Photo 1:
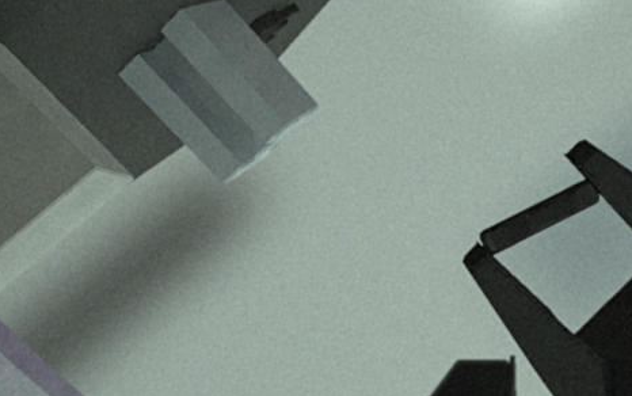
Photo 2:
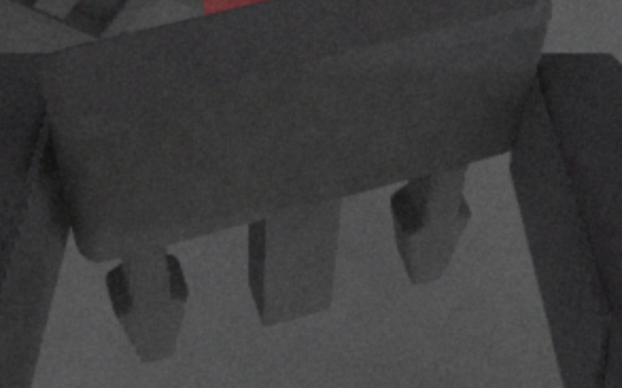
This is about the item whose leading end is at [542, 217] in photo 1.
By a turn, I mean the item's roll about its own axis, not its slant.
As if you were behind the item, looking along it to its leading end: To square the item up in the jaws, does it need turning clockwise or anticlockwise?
clockwise

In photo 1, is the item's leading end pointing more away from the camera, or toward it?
toward
